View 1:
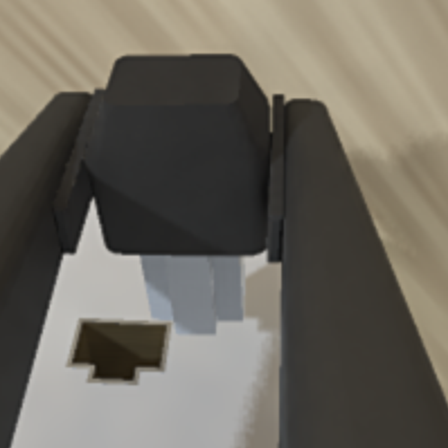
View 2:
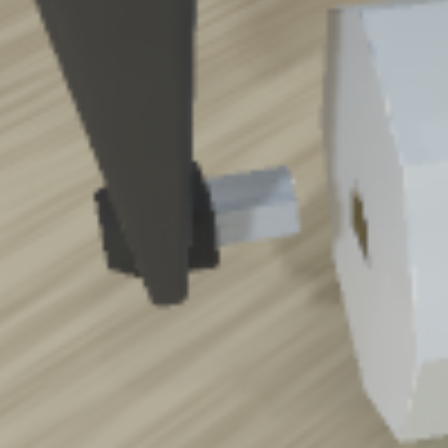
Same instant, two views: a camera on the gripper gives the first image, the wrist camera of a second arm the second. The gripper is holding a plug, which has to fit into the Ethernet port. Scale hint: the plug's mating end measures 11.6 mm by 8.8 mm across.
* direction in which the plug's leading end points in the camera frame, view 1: [0.05, 0.73, 0.68]
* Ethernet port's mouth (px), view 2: (359, 225)
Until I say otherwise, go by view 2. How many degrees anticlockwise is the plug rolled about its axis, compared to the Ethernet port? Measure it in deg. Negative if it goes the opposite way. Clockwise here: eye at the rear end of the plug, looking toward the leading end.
0
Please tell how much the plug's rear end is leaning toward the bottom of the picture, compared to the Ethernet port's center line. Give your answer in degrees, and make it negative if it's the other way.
1
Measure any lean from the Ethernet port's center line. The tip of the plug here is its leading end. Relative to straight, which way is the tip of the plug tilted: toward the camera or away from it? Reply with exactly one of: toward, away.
away
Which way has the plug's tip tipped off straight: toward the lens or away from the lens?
Away from the lens, by 2°.
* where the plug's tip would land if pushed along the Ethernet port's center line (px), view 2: (345, 191)
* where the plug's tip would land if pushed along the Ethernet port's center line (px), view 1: (202, 346)
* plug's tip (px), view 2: (291, 199)
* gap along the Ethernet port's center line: 10 mm
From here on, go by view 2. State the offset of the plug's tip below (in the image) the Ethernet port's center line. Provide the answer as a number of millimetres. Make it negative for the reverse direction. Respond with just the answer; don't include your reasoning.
-6
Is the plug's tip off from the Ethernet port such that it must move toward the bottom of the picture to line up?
yes
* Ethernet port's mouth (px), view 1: (120, 344)
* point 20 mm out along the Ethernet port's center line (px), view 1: (102, 245)
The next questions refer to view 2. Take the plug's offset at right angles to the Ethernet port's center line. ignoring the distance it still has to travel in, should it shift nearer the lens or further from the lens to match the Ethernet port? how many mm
nearer the lens, 10 mm
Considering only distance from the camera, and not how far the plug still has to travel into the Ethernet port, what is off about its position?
It is too far from the camera
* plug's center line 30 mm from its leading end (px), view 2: (125, 227)
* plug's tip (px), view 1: (199, 301)
